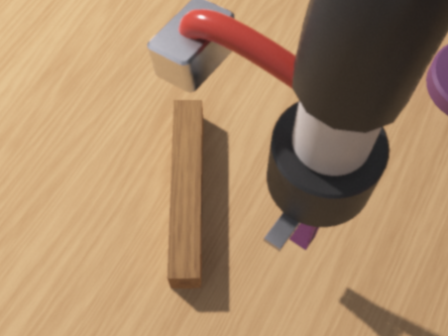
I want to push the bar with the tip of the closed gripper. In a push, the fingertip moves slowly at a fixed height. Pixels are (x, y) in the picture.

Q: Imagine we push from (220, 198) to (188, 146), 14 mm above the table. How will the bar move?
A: It slides, and turns counterclockwise by about 15° (seen from above).
